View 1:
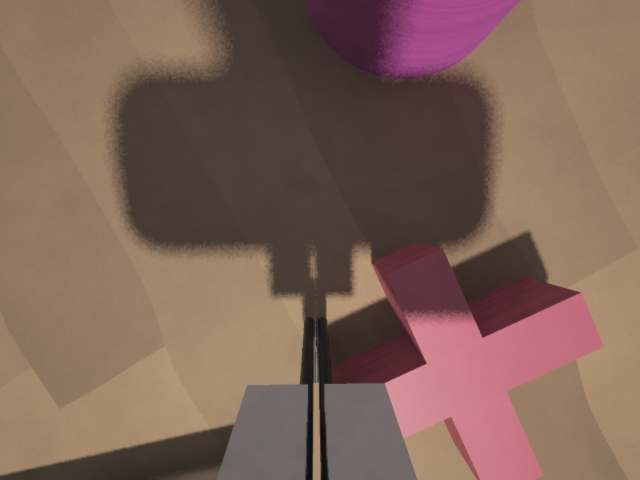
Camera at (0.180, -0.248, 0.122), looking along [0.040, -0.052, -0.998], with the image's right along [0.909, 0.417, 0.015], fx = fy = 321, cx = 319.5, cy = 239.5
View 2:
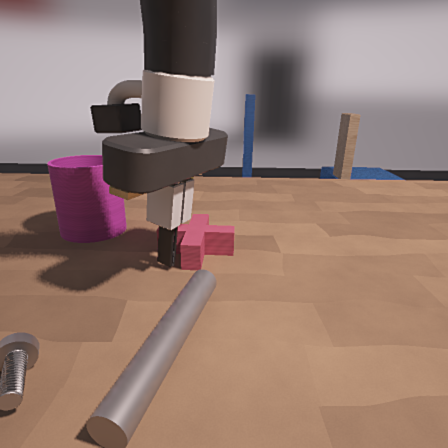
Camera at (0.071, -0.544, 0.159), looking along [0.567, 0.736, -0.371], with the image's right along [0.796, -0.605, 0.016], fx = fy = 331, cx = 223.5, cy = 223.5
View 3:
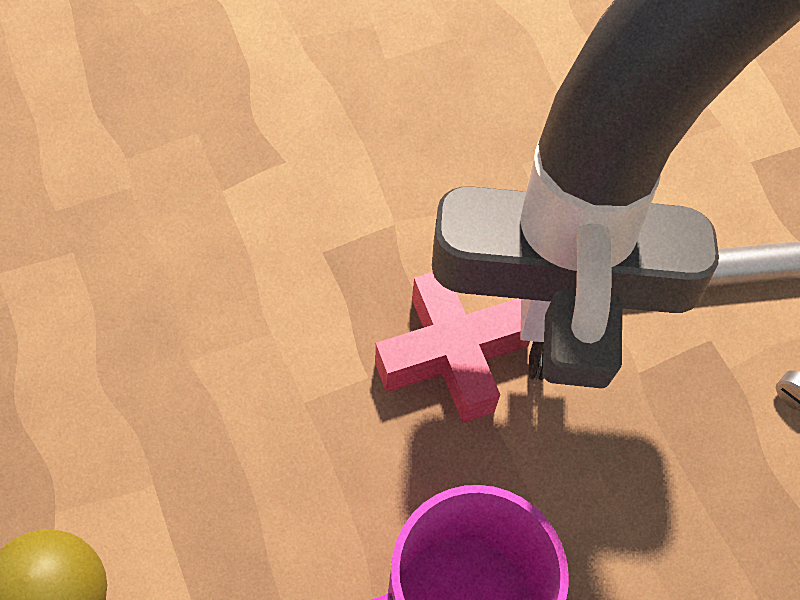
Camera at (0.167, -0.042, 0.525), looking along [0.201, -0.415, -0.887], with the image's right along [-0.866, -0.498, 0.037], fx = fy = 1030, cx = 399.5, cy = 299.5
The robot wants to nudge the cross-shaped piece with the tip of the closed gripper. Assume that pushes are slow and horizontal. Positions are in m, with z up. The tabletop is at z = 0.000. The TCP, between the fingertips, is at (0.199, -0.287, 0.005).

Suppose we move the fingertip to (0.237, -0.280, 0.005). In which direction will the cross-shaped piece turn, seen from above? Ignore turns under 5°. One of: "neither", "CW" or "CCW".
CCW
